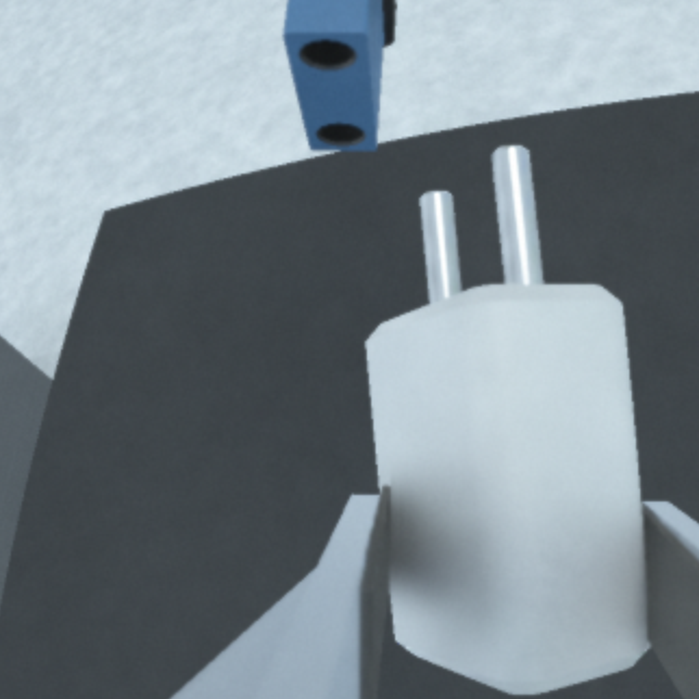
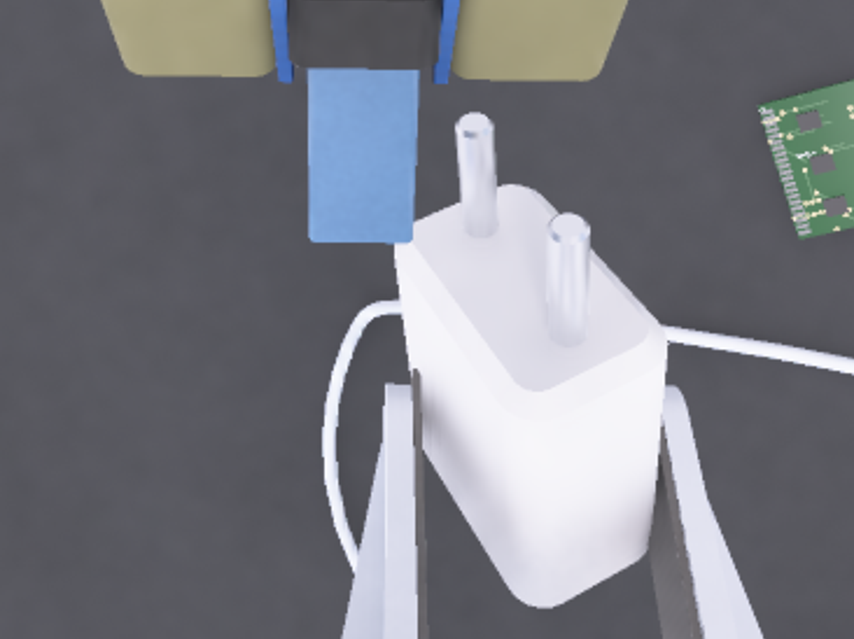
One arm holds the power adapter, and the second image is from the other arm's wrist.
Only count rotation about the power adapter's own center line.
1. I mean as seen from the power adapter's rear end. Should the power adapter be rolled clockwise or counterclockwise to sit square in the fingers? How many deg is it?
Counterclockwise, 26°
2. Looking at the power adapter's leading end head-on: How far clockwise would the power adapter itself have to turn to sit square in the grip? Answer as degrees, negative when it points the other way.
26
